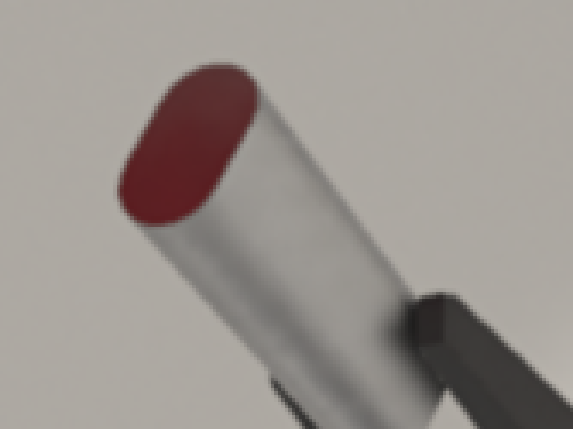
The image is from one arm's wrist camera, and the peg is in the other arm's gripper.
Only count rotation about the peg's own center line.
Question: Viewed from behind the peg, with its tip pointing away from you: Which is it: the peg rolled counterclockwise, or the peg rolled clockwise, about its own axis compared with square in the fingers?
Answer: Counterclockwise

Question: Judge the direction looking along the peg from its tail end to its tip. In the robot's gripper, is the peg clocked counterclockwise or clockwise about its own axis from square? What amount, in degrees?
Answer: 28 degrees counterclockwise

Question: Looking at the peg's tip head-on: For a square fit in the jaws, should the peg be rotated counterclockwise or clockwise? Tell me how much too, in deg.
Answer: 28 degrees counterclockwise

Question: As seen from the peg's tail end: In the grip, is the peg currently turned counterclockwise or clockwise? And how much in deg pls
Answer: 28 degrees counterclockwise
